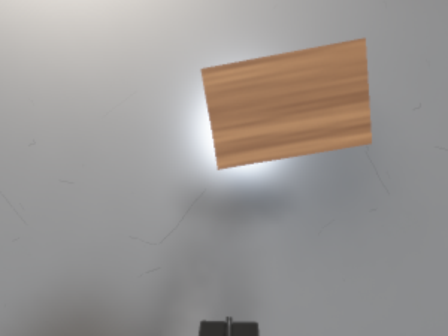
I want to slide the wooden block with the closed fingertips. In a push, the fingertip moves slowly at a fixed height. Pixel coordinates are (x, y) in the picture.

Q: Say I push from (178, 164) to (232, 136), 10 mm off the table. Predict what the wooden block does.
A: It slides along with almost no turn.
